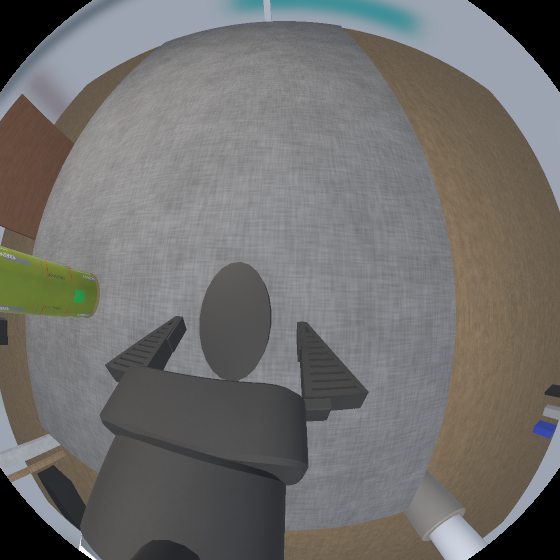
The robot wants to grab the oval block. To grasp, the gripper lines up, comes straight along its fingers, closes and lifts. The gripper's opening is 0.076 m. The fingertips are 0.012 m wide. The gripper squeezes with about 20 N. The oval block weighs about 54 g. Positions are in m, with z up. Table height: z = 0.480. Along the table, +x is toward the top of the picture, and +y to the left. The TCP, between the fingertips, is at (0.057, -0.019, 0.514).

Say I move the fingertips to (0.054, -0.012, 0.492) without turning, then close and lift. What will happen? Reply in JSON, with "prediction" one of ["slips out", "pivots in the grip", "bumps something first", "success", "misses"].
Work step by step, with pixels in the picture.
Open fingertips: (188, 326) and (284, 331)
Their height above the table: 0.012 m
Way in: clear.
The fingers overlap it by 0.009 m from their tips.
Width at the pads: 0.053 m
Once gripped, the pads press on it head-on.
Weight: about 54 g
Center of mass: (235, 322)
The pads can hold that.
Answer: {"prediction": "success"}

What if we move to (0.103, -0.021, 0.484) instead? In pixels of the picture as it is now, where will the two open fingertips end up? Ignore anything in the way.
(204, 266) and (295, 267)

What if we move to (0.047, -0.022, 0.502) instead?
(194, 336) and (299, 342)

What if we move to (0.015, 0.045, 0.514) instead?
(121, 367) and (201, 386)
